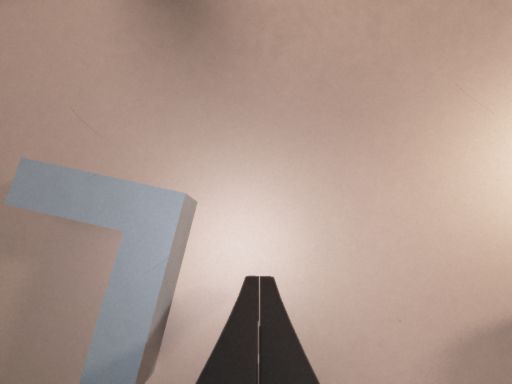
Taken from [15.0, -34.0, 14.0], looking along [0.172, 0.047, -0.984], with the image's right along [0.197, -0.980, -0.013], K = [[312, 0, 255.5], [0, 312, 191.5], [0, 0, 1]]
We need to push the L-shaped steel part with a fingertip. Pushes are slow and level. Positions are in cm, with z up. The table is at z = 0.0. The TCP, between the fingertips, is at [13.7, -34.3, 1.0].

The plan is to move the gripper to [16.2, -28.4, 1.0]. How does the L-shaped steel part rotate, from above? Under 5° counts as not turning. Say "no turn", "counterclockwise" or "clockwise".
counterclockwise

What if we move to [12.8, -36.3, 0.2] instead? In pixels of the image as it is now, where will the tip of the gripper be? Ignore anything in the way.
[303, 311]
